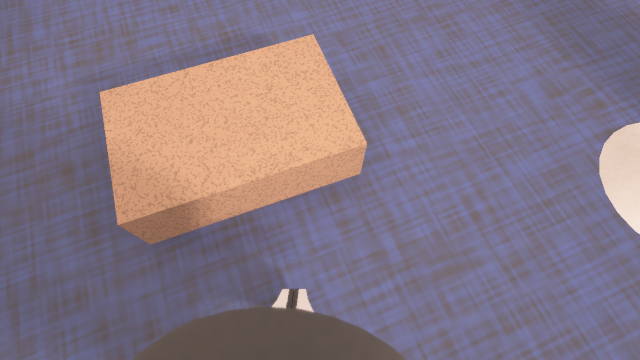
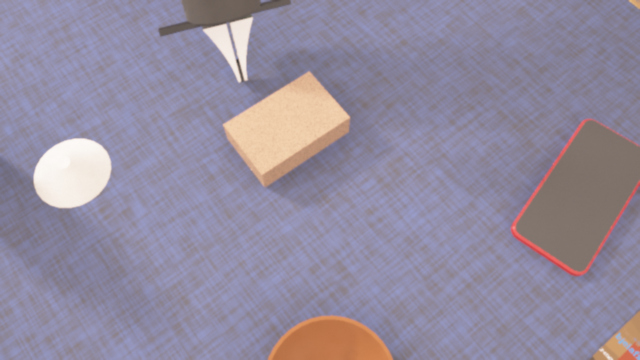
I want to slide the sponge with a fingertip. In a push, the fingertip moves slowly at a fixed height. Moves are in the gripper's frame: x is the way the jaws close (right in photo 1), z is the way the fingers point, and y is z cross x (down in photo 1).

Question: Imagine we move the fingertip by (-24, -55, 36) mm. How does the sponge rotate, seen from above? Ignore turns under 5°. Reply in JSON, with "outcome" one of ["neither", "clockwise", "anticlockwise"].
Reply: {"outcome": "neither"}

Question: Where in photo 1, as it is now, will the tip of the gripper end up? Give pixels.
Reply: (246, 157)

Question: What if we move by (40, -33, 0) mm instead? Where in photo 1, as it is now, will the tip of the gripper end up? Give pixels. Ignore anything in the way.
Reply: (395, 219)

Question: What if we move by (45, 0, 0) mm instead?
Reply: (405, 300)
